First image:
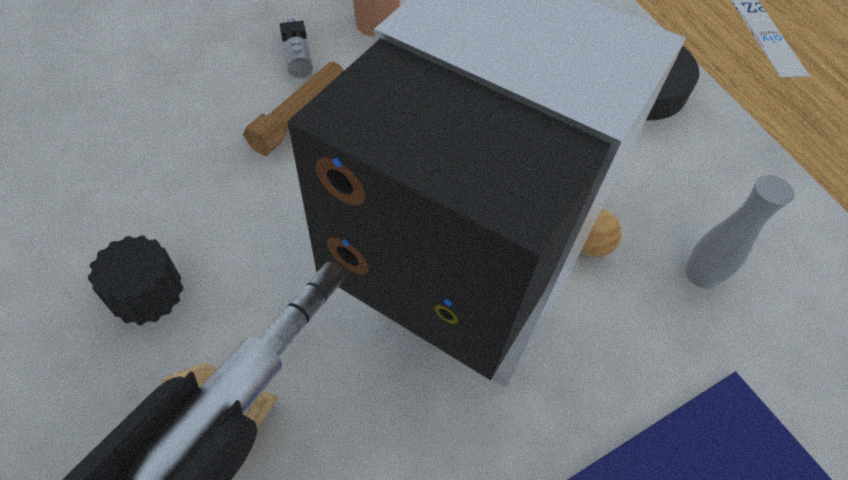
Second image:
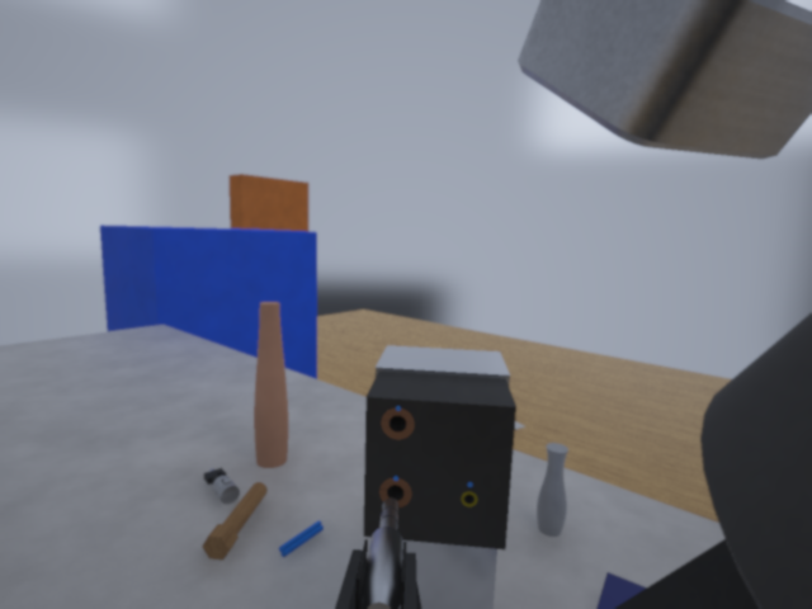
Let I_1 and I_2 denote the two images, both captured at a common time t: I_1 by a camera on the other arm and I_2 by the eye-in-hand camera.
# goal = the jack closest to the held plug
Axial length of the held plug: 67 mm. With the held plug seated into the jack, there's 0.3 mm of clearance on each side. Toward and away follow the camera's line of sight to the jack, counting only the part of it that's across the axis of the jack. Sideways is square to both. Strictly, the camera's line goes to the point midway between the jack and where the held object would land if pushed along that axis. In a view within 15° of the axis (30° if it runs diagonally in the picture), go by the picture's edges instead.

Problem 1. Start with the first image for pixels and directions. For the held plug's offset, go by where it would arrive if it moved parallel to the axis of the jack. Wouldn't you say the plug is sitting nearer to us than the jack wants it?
No
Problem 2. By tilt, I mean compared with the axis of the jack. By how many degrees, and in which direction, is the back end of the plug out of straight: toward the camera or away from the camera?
11.5°, toward the camera
